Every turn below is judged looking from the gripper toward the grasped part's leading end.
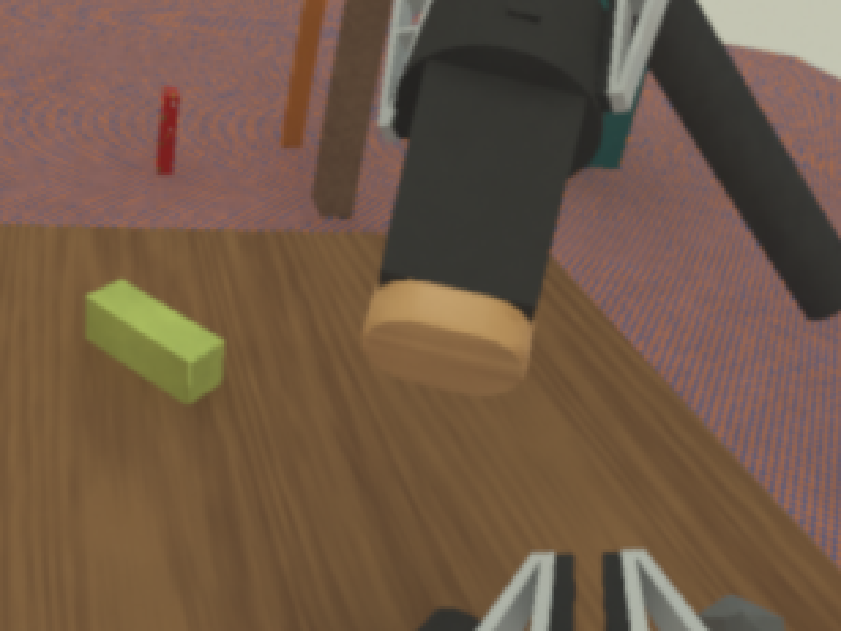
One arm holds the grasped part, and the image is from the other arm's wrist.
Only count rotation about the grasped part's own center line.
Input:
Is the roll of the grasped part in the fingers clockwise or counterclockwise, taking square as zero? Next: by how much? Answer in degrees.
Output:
29° counterclockwise
